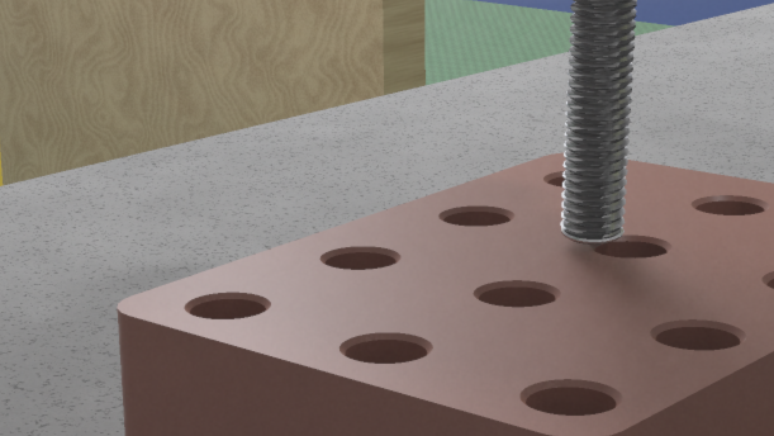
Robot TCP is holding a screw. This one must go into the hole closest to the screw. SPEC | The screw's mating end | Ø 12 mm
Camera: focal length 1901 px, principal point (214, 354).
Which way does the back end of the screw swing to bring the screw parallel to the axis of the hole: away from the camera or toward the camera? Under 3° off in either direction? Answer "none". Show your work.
Tip at (591, 233)
30 mm back along its center line: (599, 81)
If it were straight, that would be at (596, 76)
The difference has a component of 4.0 px toward the camera
At about 1.12 px/mm, that's 4.0 / 1.12 = 3.6 mm
Its back end leans asin(3.6 / 30) = 7° that way, so its tip points away from the camera
Answer: Away
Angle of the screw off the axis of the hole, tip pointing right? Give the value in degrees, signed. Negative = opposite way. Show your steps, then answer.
Tip at (591, 233)
30 mm back along its center line: (599, 81)
If it were straight, that would be at (596, 76)
The difference has a component of 4.0 px right
At about 5.57 px/mm, that's 4.0 / 5.57 = 0.7 mm
Its back end leans asin(0.7 / 30) = 1° that way, so its tip points left
Answer: -1
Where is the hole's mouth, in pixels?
(630, 246)
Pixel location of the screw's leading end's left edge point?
(561, 231)
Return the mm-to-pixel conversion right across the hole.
5.4
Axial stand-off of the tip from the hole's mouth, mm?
2.1 mm
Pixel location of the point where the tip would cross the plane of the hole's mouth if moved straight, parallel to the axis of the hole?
(591, 244)
